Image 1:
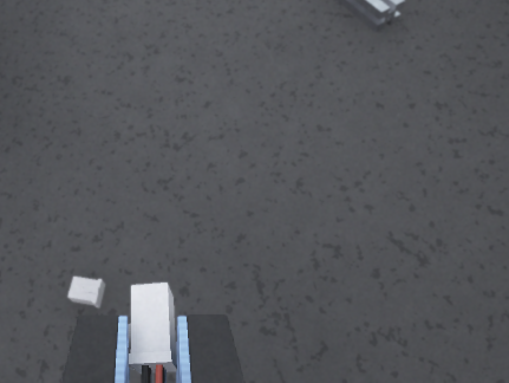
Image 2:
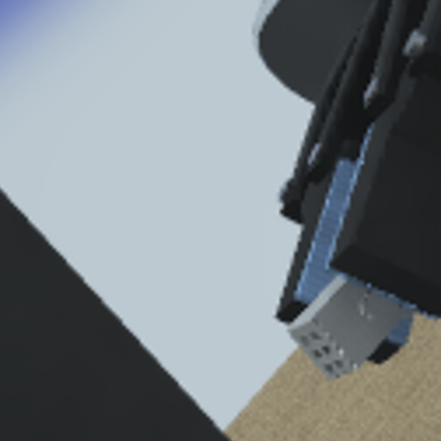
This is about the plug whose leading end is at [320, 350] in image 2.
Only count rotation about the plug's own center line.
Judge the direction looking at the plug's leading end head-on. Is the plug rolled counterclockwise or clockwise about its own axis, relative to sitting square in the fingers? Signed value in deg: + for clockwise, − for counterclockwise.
9
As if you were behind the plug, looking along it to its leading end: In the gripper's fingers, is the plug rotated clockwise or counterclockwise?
Counterclockwise
